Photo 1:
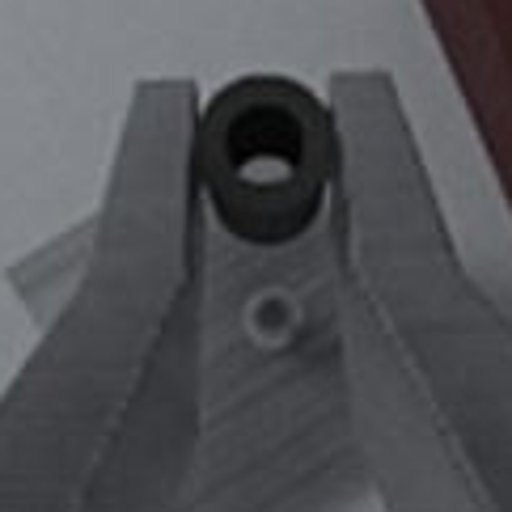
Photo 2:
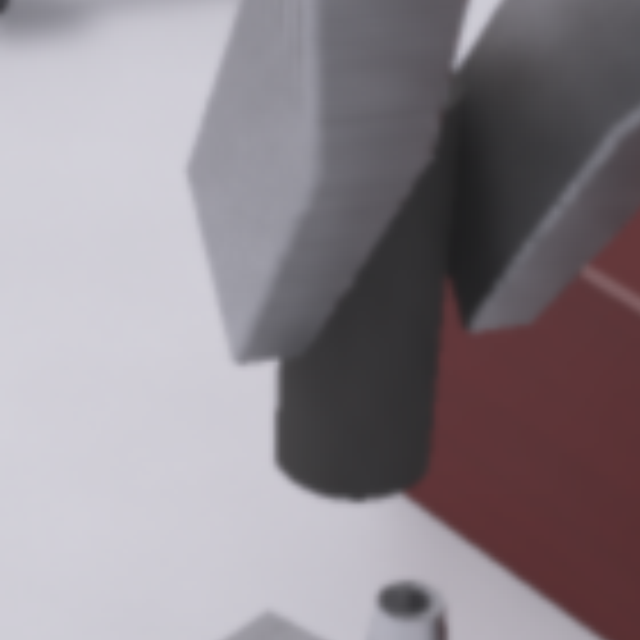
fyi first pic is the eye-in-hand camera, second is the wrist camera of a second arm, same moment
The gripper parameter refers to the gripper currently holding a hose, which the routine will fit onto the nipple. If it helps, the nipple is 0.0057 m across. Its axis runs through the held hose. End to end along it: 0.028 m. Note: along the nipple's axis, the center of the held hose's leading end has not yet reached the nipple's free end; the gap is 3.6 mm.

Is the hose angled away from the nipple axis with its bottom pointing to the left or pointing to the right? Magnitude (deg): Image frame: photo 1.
0 deg
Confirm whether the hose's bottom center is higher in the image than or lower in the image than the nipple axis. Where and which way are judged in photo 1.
higher
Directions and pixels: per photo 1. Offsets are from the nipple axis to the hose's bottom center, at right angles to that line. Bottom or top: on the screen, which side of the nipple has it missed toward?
top
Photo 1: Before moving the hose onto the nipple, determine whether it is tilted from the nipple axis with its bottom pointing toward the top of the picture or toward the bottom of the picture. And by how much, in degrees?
0 deg
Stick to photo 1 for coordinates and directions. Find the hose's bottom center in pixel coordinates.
(266, 190)
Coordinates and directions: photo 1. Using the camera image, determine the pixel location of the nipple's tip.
(273, 315)
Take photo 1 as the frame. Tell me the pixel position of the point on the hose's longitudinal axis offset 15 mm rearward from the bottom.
(265, 167)
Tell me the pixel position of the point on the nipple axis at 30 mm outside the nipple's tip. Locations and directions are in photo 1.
(272, 298)
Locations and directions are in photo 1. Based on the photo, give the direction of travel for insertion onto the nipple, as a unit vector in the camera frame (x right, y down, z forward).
[0.03, 0.24, 0.97]
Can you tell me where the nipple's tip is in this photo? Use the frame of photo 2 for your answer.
(410, 601)
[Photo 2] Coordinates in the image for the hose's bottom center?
(351, 459)
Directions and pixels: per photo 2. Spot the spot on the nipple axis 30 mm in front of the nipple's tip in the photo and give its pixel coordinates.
(446, 196)
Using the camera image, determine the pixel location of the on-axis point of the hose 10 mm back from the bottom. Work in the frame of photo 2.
(360, 333)
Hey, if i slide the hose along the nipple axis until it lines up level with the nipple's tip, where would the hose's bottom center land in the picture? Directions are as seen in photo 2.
(348, 502)
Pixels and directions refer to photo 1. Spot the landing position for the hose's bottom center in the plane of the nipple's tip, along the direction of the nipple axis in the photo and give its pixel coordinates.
(267, 194)
